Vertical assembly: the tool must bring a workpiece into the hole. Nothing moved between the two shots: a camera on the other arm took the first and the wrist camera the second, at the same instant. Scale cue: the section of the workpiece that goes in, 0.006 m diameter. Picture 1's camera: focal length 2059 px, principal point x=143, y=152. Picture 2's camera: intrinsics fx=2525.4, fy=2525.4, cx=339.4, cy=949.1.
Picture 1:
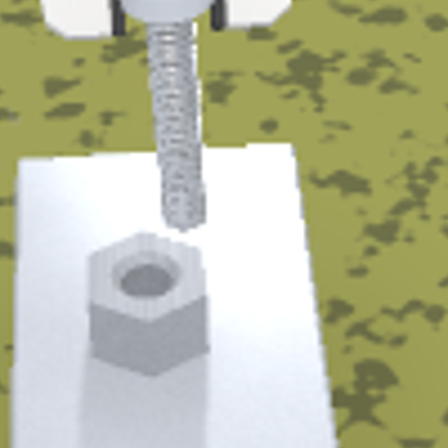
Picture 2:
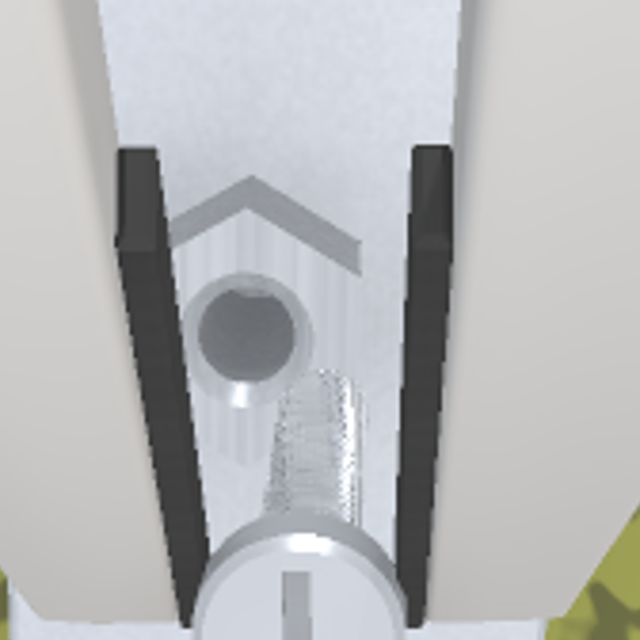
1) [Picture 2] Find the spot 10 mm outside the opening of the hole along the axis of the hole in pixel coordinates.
x=240, y=382
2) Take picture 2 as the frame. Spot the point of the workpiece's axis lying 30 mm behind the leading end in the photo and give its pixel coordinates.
x=305, y=576
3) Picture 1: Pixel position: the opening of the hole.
x=146, y=274
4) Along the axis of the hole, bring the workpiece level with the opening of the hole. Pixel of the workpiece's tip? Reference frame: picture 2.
x=324, y=365
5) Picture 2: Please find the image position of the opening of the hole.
x=246, y=340
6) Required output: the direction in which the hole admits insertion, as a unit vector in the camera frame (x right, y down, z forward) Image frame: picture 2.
[0.00, -0.49, 0.87]
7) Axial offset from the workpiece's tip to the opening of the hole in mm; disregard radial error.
11 mm
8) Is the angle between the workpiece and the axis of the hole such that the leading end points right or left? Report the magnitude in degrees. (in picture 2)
Right, 1°
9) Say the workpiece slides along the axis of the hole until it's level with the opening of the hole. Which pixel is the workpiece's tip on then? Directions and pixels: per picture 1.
x=187, y=280
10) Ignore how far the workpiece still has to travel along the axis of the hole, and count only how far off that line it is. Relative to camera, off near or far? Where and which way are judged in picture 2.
Far
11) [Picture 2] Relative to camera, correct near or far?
Near
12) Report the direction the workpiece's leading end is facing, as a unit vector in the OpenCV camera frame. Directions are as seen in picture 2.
[0.03, -0.49, 0.87]
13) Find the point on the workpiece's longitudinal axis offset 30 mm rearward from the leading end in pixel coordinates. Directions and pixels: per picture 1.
x=170, y=30
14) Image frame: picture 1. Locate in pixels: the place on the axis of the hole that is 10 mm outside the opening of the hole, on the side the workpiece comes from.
x=142, y=217
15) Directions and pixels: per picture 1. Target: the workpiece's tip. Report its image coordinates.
x=185, y=218
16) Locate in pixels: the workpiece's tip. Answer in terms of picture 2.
x=323, y=411
